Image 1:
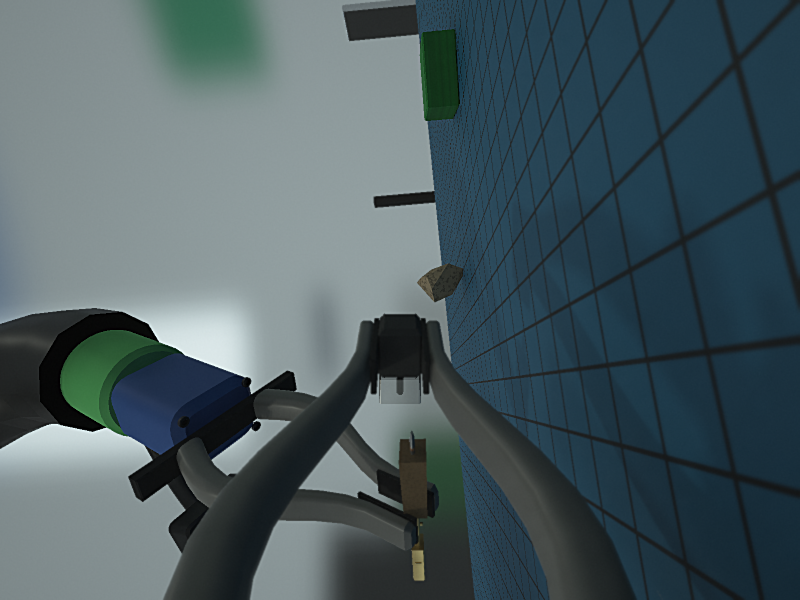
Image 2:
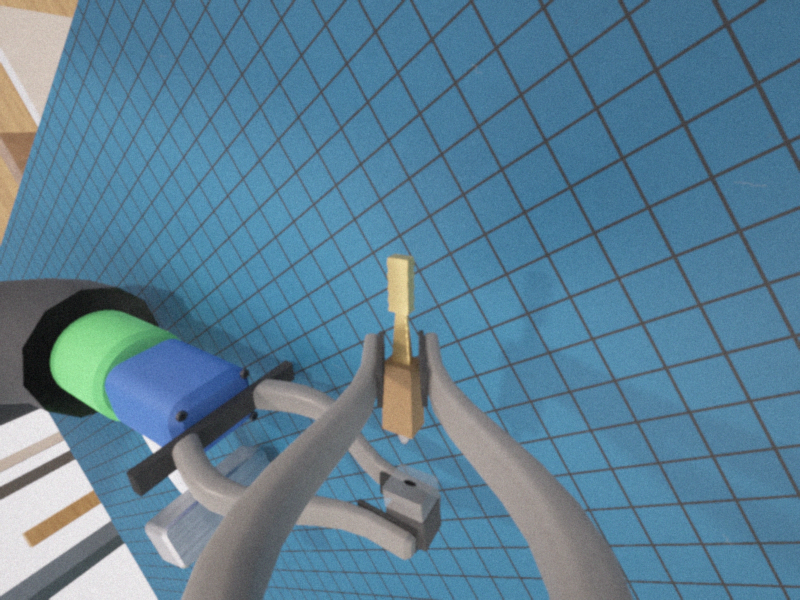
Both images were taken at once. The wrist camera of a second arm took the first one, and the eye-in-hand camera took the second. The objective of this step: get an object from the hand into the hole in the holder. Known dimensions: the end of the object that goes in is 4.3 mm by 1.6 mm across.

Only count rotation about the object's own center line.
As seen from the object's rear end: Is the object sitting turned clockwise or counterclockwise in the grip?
clockwise
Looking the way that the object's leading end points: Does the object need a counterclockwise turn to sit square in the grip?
yes
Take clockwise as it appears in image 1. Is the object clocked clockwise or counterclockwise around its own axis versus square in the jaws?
counterclockwise
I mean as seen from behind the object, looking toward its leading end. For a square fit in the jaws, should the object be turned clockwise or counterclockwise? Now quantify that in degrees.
counterclockwise, 29°
